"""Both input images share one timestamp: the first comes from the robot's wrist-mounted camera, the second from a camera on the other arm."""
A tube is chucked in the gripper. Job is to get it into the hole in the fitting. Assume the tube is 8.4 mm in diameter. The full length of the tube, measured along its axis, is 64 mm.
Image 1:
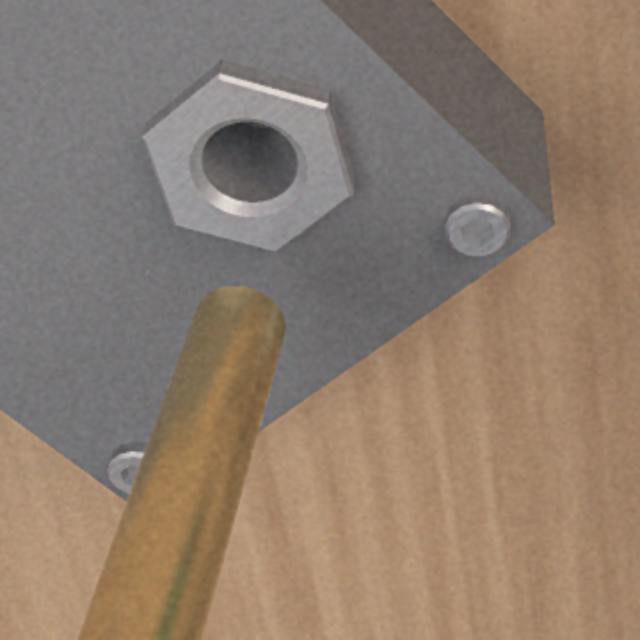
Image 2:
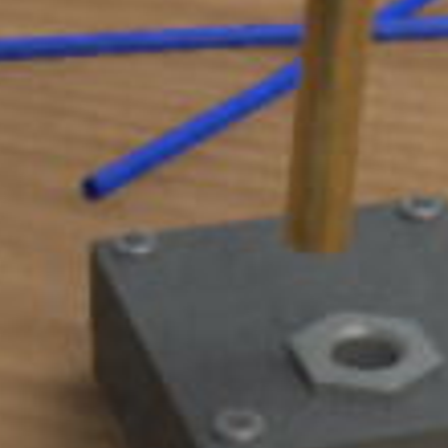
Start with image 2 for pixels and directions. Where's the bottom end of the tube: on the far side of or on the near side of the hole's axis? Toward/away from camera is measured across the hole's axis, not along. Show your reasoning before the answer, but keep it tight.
Image 2: leading end at [315, 241], hole at [365, 347]
Image 1: leading end at [240, 323], hole at [248, 168]
Let g be the gap along the axis, d the offset away from image 2's camera, and s the offset to the right in image 2
s ≈ -7.1 mm
In image 2 it looks 13.2 mm out along the axis: 0.86 g + 0.51 d + 0.01 s = 13.2
In image 1 it looks 1.9 mm across the axis (right is positive): -0.84 d - 0.55 s = 1.9
Solving: g = 14.0 mm, d = 2.4 mm
Answer: Far side
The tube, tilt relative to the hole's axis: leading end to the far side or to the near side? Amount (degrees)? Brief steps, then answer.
If it were straight, the tube would be seen about 62° from end-on
It's seen about 66° from end-on
Its rear end leans 66 - 62 = 4° to the far side, so its leading end points to the near side
Answer: 4° to the near side
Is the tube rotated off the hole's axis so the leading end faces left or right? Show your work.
Leading end at [315, 241]
20 mm back along its center line: [330, 94]
If it were straight, that would be at [321, 97]
The difference has a component of 7.9 px right
At about 8.12 px/mm, that's 7.9 / 8.12 = 1.0 mm
Its rear end leans asin(1.0 / 20) = 3° that way, so its leading end points left
Answer: Left
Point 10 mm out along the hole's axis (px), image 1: [236, 229]
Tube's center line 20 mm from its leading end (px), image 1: [191, 479]
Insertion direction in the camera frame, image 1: [0.00, -0.52, 0.85]
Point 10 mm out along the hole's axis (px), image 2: [369, 280]
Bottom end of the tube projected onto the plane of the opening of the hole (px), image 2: [311, 335]
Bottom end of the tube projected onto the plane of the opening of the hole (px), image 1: [256, 232]
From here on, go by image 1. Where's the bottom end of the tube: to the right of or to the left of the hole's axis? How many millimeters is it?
1.8 mm right
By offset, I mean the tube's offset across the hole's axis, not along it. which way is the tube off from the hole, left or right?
right
